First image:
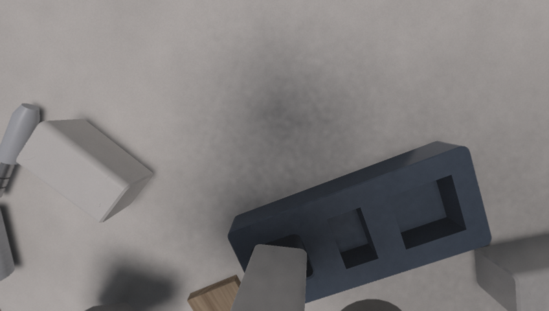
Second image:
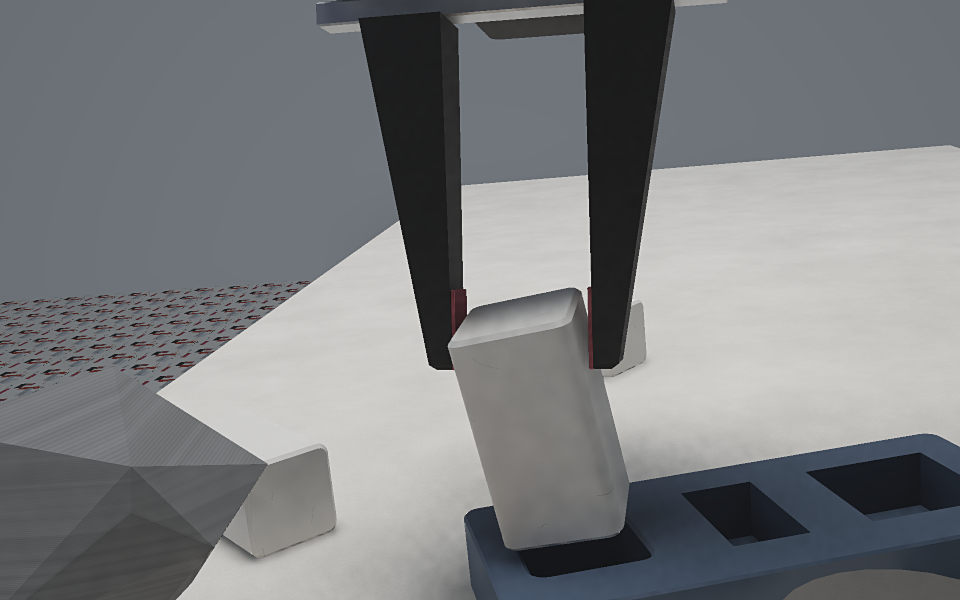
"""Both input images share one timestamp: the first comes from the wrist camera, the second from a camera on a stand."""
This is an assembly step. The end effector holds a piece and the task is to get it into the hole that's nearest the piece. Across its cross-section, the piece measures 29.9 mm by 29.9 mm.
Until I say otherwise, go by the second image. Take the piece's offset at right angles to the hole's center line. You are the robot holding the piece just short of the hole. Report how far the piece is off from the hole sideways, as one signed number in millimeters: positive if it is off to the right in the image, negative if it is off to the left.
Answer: -1.5 mm
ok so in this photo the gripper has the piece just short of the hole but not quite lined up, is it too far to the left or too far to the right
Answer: too far to the left
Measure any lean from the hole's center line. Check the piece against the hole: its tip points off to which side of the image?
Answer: Right
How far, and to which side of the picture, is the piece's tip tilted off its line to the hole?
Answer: 9° to the right
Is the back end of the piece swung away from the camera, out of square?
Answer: No
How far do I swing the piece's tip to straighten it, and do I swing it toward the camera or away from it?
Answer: 2°, toward the camera
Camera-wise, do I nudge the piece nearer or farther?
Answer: nearer
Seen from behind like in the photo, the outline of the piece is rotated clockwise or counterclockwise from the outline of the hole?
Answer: clockwise
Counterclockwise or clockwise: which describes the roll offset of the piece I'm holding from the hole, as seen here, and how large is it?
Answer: Clockwise, 22°.
